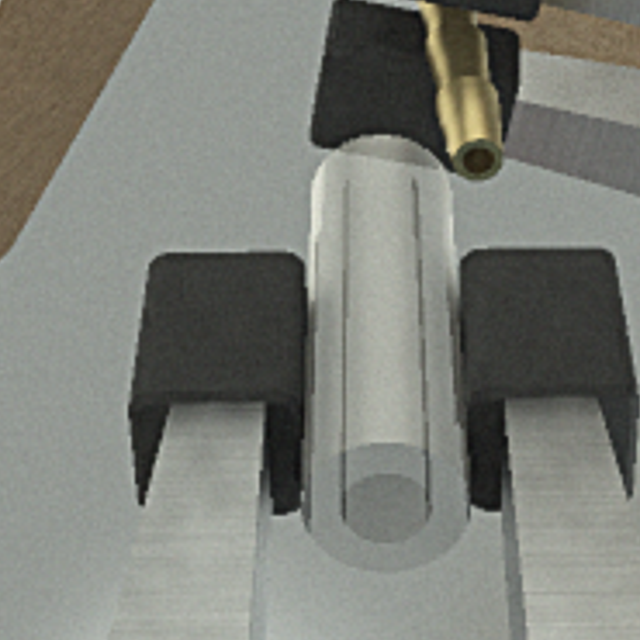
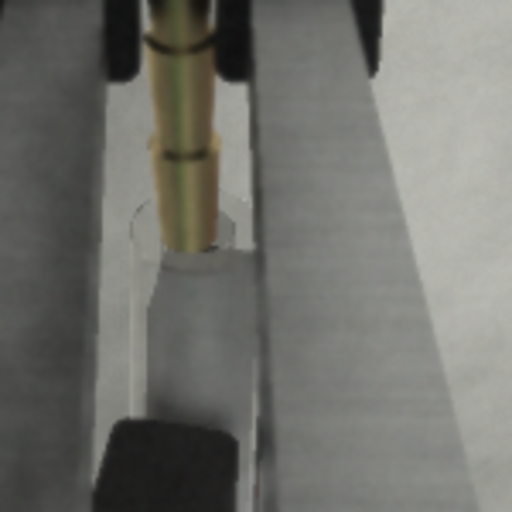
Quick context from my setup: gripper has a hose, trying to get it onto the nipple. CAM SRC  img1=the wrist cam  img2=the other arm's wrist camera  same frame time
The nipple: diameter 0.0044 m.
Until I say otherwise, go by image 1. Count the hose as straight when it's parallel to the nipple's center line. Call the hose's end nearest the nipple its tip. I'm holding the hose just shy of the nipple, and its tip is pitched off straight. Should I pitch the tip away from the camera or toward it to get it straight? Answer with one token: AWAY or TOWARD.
TOWARD

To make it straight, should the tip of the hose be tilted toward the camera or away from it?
The tip should be tilted 4.2° toward the camera.

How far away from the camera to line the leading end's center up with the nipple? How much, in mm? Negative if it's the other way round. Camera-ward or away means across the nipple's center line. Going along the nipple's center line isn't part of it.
1.8

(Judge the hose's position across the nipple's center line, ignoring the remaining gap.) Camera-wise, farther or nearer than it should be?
Nearer
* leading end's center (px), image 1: (381,193)
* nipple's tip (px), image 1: (478,160)
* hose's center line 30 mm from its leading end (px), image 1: (385,491)
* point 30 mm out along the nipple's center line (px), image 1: (539,465)
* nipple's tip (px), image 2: (188,236)
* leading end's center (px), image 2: (197,228)
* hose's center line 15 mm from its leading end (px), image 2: (193,393)
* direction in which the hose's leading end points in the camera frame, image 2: [0.01, -0.83, -0.55]
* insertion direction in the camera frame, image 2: [-0.04, -0.87, -0.48]
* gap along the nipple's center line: 4.4 mm
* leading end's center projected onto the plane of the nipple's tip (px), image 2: (195,172)
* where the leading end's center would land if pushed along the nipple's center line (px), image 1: (376,154)
